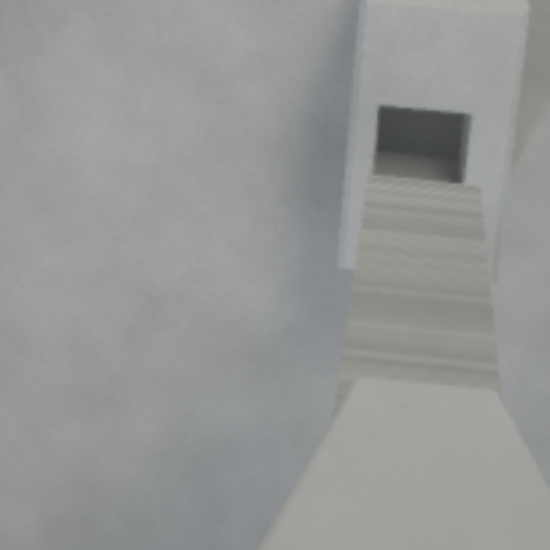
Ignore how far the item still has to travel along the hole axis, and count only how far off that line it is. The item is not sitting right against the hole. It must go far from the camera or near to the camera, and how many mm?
Far from the camera, by 2.9 mm.

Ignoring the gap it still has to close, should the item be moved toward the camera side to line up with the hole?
No

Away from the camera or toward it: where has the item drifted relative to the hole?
Toward it
